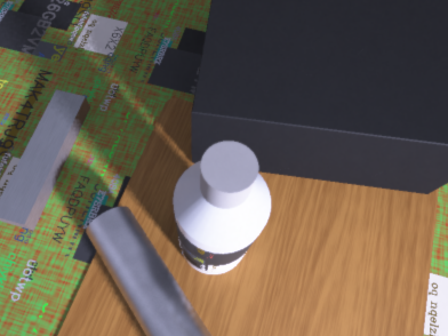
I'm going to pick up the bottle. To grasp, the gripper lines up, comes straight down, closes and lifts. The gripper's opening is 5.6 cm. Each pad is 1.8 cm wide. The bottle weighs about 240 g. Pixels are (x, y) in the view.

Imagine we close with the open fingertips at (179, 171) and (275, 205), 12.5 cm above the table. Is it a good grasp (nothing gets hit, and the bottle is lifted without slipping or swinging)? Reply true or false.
true
